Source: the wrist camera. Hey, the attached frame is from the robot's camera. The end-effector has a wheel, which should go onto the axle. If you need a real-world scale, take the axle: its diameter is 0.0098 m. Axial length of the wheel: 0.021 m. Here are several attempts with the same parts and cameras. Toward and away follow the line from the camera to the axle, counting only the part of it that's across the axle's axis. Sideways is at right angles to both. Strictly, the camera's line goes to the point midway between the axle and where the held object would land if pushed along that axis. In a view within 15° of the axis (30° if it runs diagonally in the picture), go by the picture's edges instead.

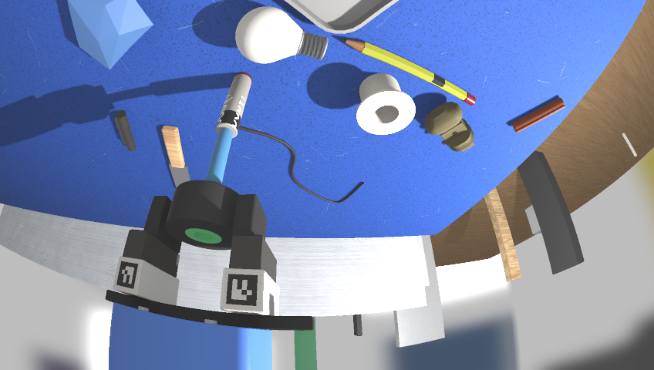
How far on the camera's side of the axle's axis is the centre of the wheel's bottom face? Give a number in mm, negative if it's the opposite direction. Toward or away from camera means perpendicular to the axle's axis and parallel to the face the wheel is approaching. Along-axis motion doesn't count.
0.0

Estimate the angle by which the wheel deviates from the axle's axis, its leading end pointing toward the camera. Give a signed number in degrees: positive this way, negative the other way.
-3

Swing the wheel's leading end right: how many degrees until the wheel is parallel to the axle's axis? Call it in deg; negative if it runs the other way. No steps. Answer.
-1
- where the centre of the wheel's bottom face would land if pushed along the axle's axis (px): (213, 184)
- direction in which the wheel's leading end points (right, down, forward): [-0.04, -0.83, 0.56]

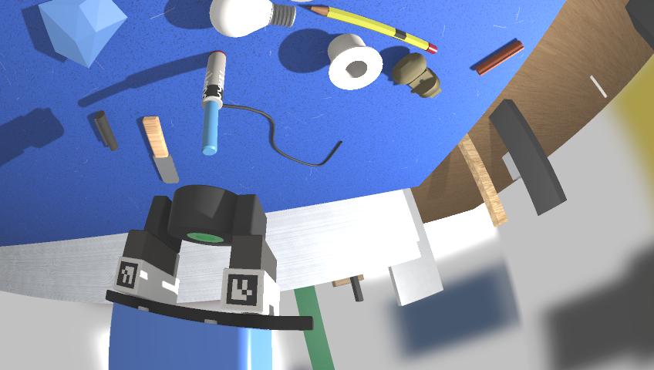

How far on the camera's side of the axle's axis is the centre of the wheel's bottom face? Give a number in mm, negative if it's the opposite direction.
-1.5

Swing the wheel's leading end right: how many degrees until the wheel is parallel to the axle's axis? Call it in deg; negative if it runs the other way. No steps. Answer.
-10
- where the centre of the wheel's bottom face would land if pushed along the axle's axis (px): (209, 153)
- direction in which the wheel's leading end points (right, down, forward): [-0.04, -0.90, 0.43]

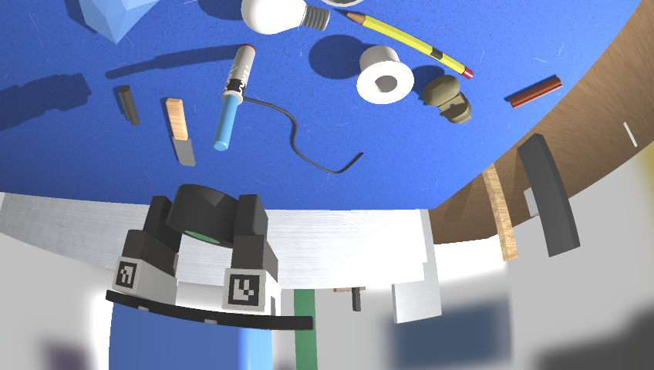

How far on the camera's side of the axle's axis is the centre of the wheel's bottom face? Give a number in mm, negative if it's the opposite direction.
-1.9

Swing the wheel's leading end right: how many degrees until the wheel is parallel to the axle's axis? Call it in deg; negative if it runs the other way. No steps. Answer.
-10
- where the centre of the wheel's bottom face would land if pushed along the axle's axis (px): (222, 149)
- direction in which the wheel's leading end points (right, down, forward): [0.16, -0.89, 0.43]

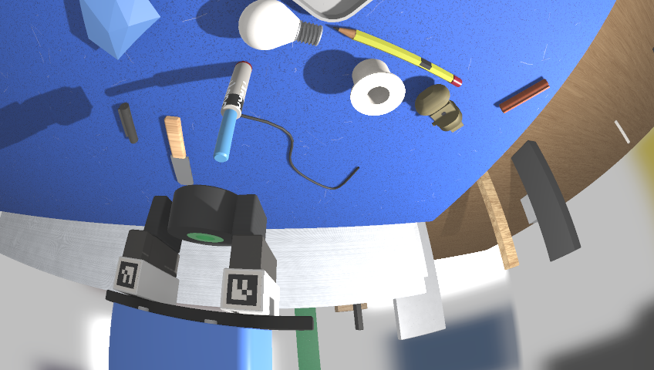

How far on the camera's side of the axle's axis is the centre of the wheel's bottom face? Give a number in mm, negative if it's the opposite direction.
0.5

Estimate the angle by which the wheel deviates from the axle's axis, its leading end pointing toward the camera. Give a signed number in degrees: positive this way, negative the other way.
6
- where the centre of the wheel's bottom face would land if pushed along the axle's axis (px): (217, 157)
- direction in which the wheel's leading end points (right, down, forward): [-0.04, -0.90, 0.43]

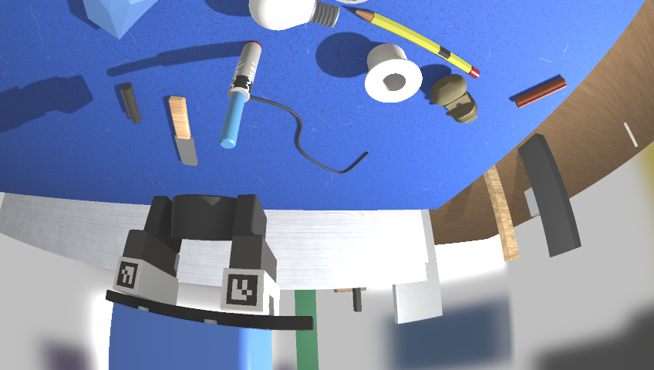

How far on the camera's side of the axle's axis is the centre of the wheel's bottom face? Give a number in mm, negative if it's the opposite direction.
-7.5

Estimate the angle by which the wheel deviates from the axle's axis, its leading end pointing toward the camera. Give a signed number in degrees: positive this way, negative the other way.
14

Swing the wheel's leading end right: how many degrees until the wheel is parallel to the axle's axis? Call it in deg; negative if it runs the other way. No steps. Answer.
6
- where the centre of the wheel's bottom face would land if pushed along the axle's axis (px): (218, 150)
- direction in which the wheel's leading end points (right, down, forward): [-0.02, -0.98, 0.18]

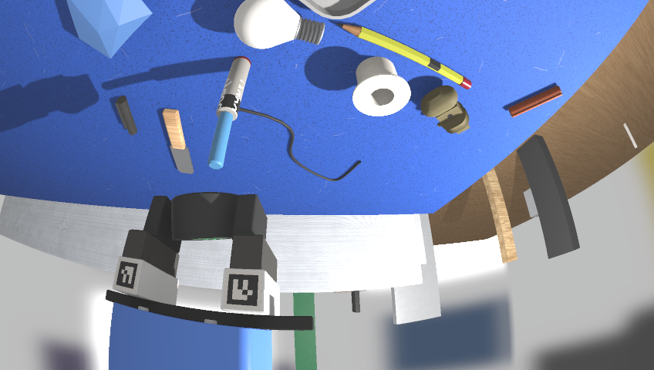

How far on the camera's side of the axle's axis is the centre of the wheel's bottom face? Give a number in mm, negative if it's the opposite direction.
4.3

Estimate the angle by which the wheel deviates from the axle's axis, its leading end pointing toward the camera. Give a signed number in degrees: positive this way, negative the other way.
9

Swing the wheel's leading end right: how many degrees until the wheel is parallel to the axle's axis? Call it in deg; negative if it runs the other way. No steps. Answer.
10
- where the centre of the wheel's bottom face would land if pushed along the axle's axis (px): (214, 162)
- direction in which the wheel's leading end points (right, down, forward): [-0.12, -0.97, 0.21]

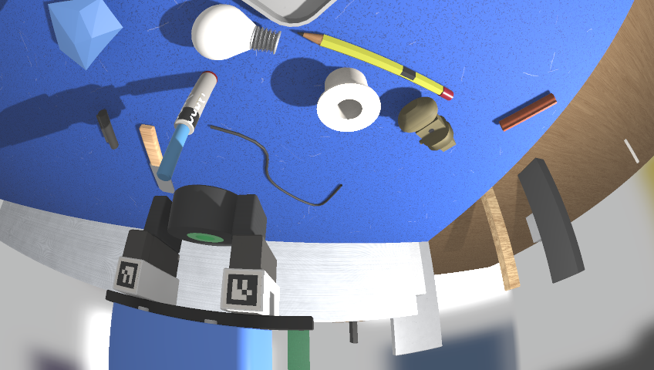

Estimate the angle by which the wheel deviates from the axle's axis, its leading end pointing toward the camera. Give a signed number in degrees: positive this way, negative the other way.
5

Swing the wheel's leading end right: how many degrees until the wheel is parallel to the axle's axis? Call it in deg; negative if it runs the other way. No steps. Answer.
5
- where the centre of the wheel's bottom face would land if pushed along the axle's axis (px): (213, 184)
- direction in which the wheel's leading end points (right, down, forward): [-0.04, -0.90, 0.43]
